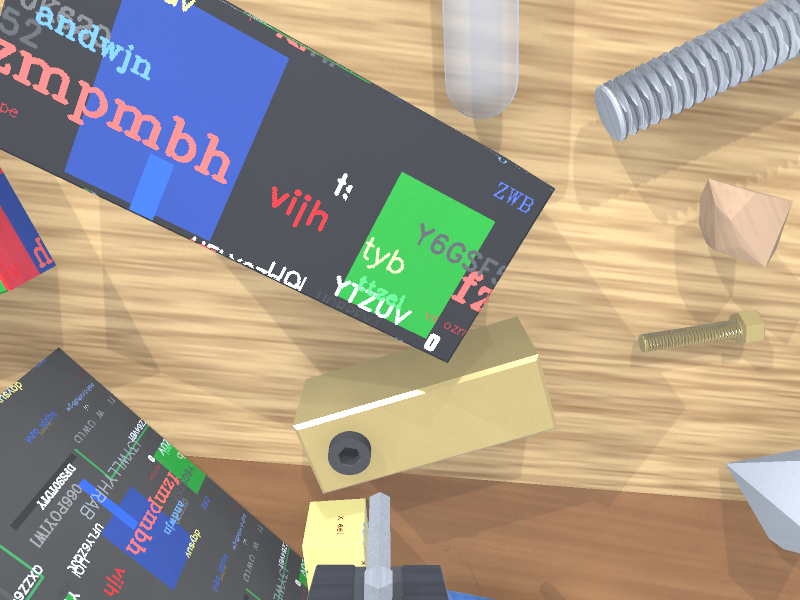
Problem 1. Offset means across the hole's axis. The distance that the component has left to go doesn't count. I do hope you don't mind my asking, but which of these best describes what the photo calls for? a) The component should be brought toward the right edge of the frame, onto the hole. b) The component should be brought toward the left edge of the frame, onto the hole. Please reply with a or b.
b
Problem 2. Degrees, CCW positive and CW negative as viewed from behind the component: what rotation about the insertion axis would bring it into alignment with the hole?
19°
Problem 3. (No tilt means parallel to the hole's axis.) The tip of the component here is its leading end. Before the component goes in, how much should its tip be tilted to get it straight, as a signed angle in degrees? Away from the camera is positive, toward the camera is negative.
-2°
